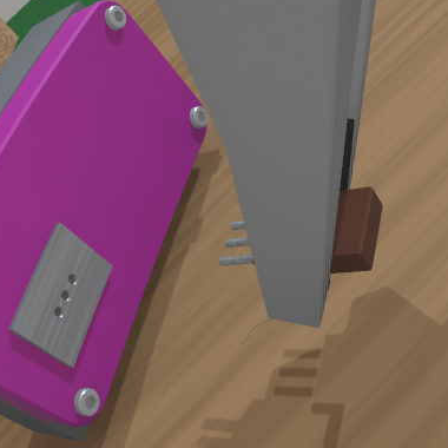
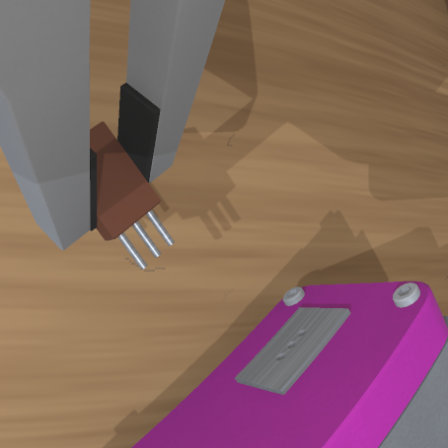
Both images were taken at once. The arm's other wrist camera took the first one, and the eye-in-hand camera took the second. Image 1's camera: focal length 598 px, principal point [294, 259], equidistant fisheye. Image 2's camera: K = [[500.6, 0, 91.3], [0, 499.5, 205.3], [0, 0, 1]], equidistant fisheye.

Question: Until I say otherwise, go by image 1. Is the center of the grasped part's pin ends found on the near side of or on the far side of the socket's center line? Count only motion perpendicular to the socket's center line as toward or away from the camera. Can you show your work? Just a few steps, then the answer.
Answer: Image 1: leading end at [227, 243], socket at [65, 295]
Image 2: leading end at [158, 255], socket at [291, 344]
Let g be the gap along the axis, d the offset away from image 1's camera, and s the offset downward in image 1
s ≈ -6.4 mm
In image 1 it looks 26.4 mm out along the axis: 0.61 g + 0.79 d + 0.04 s = 26.4
In image 2 it looks 26.4 mm out along the axis: 0.87 g + 0.21 d + 0.45 s = 26.4
Solving: g = 31.4 mm, d = 9.5 mm
=> far side
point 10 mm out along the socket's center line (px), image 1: [100, 293]
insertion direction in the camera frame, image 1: [-0.86, 0.08, 0.50]
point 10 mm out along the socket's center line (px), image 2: [267, 307]
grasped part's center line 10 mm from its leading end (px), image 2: [126, 211]
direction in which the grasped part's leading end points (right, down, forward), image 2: [0.59, 0.81, 0.06]
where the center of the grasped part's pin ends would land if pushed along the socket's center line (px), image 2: [245, 379]
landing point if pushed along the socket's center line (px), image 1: [100, 258]
